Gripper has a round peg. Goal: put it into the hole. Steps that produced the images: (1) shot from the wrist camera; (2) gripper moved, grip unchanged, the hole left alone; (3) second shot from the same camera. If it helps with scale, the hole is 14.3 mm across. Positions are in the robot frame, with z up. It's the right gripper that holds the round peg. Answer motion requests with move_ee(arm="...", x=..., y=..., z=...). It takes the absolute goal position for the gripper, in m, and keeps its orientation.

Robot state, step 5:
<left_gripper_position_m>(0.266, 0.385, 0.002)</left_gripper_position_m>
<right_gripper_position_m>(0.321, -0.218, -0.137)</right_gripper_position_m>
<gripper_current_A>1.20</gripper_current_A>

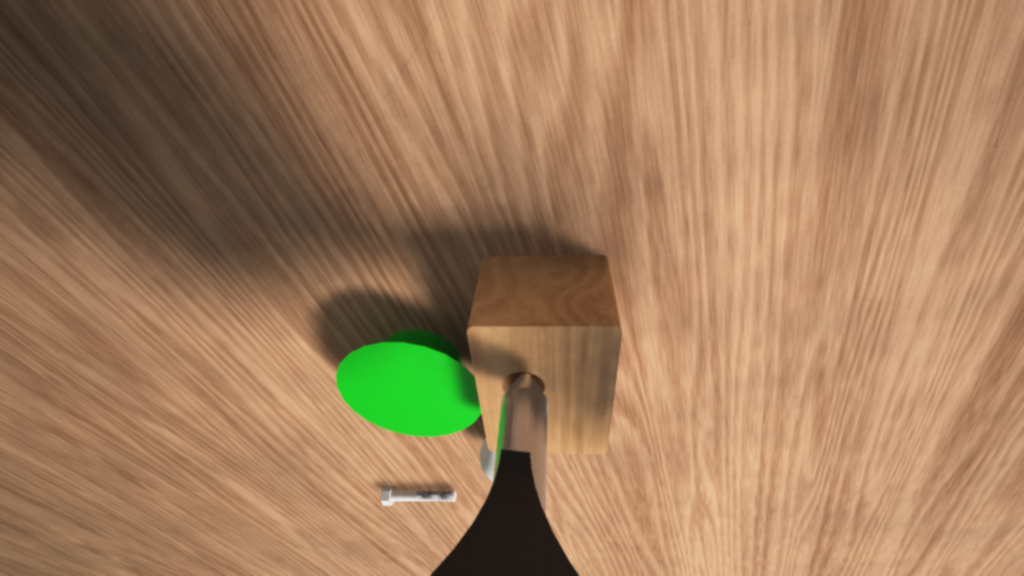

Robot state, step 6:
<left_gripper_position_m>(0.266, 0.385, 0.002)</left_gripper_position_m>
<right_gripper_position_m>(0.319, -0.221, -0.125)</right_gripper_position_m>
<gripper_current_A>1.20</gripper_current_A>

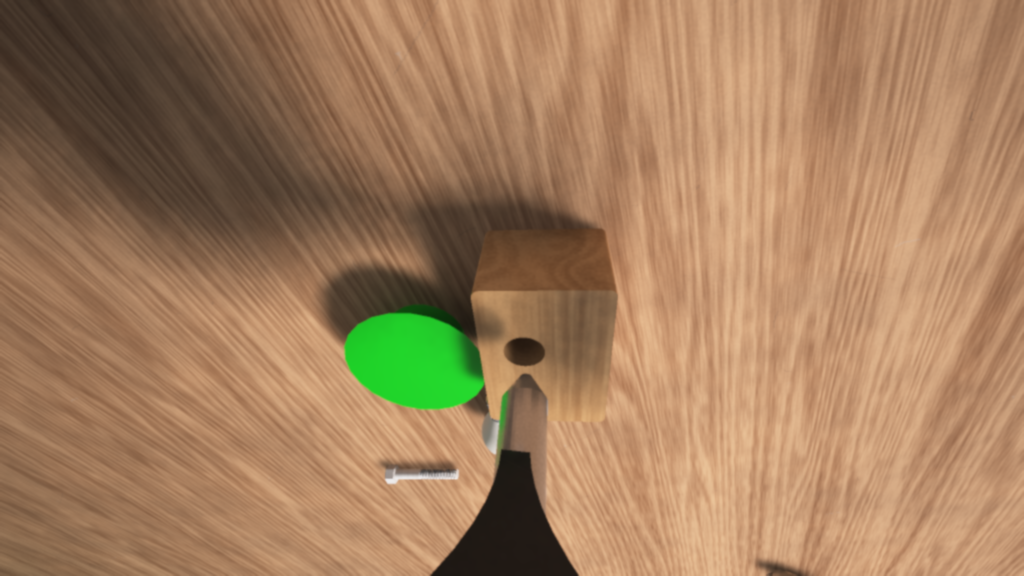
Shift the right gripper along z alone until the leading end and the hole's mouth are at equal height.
move_ee(arm="right", x=0.319, y=-0.221, z=-0.138)

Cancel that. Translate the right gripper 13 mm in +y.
move_ee(arm="right", x=0.319, y=-0.208, z=-0.125)

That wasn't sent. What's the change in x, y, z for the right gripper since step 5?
(-0.002, -0.003, 0.012)
